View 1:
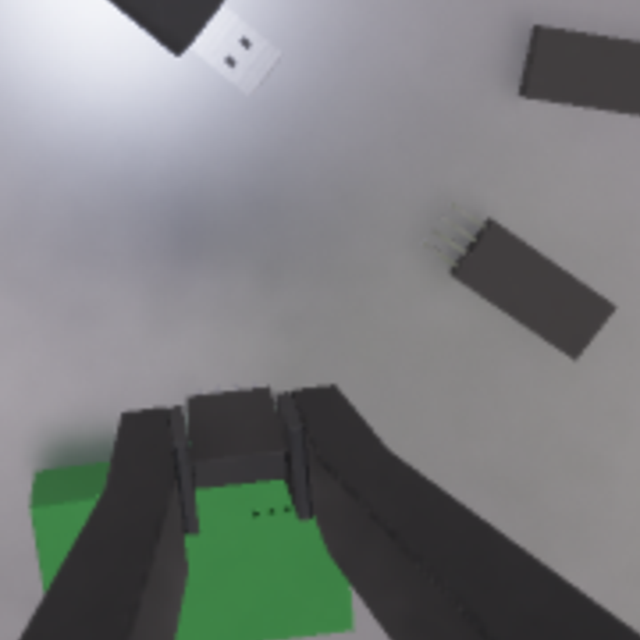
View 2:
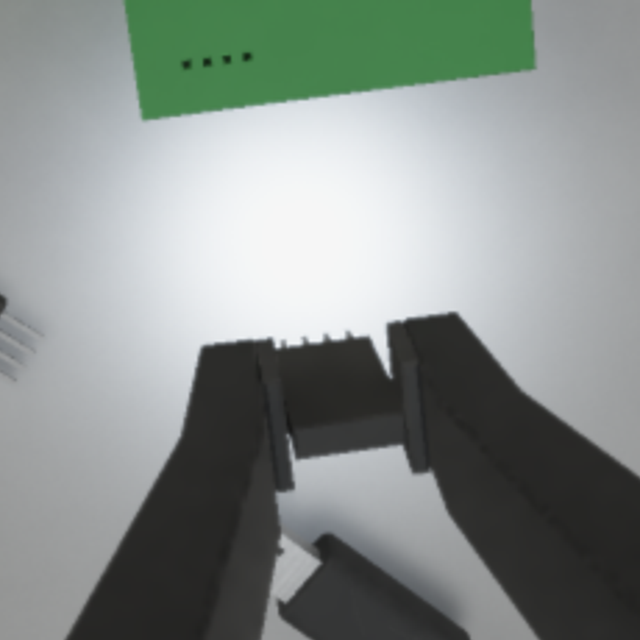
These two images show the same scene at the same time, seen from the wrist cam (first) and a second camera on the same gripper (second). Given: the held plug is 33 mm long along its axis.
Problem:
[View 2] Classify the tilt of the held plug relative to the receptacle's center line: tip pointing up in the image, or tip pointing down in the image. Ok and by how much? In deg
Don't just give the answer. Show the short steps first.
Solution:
Tip at [315, 337]
30 mm back along its center line: [346, 425]
If it were straight, that would be at [336, 427]
The difference has a component of 1.5 px up in the image
At about 9.48 px/mm, that's 1.5 / 9.48 = 0.2 mm
Its tail end leans asin(0.2 / 30) = 0° that way
Answer: 0°

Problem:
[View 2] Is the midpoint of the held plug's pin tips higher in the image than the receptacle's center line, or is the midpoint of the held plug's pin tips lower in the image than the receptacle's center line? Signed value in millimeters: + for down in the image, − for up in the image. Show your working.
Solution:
Tip at [315, 337], receptacle at [217, 60]
Gap along the axis ≈ 25.4 mm
Pushed straight in, it lands at [301, 279]
Its miss has a component of 219.4 px down in the image
Scale that way ≈ 7.75 px/mm
Offset = 219.4 / 7.75 = 28.3 mm
Answer: 28.3
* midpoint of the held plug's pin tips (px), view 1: [227, 388]
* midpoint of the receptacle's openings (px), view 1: [279, 510]
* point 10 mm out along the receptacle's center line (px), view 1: [286, 534]
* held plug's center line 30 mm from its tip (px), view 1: [238, 461]
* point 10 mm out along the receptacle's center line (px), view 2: [218, 72]
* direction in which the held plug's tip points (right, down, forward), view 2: [-0.07, -0.30, 0.95]
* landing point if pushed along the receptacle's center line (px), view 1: [214, 341]

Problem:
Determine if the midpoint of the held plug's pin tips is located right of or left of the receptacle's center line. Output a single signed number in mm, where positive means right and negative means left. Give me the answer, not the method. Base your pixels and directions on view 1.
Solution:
-2.3
